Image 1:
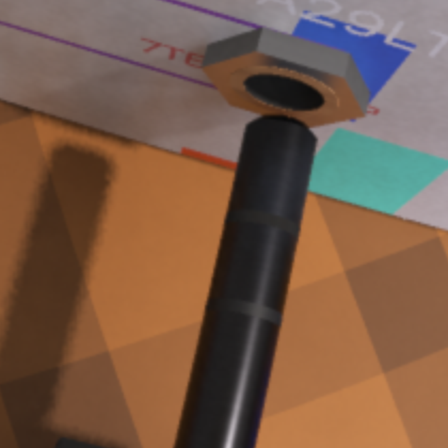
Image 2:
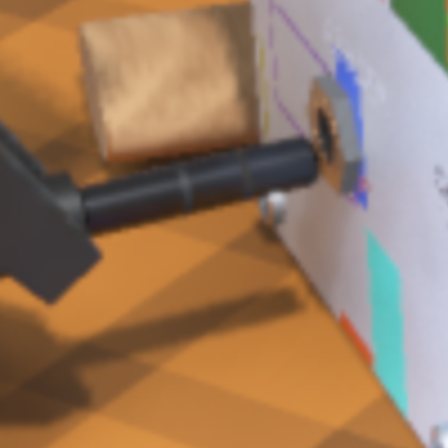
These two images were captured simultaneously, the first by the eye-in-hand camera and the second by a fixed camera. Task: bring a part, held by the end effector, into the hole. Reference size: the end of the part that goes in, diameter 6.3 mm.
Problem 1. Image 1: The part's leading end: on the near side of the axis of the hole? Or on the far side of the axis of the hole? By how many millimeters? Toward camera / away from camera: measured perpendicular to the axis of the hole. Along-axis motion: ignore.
Far side, 2.3 mm
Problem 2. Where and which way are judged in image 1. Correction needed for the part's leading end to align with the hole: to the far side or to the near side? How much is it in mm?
Near side, 2.3 mm
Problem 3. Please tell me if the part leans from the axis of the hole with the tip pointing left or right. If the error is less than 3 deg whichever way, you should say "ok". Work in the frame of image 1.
ok
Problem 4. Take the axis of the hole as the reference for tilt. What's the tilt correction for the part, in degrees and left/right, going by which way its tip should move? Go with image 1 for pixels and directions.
2° right
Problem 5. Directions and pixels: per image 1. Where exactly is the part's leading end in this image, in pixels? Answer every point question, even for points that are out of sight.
(283, 124)
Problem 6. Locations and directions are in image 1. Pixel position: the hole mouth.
(283, 92)
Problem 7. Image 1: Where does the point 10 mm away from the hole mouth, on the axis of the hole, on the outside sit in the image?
(256, 202)
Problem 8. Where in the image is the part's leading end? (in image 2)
(314, 158)
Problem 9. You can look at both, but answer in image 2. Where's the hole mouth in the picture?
(325, 136)
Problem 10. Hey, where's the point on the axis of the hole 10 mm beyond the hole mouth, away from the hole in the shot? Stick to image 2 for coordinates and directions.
(246, 152)
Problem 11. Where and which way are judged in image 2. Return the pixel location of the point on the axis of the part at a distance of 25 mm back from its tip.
(115, 205)
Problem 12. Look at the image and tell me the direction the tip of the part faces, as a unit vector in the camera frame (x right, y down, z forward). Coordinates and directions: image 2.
[0.90, -0.19, 0.39]
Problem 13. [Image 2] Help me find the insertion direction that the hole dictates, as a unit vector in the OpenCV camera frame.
[0.92, -0.18, 0.36]
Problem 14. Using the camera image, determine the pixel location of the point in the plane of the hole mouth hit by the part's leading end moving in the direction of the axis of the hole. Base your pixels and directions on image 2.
(329, 155)
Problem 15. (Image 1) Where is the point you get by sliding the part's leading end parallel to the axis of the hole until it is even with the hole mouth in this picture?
(288, 104)
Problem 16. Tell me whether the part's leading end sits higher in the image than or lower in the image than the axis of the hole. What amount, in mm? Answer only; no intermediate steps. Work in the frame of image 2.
Lower, 2.4 mm
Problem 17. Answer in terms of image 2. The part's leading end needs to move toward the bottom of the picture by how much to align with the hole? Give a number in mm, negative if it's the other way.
-2.4
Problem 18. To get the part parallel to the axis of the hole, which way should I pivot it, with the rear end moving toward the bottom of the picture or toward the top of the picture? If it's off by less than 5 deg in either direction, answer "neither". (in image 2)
neither
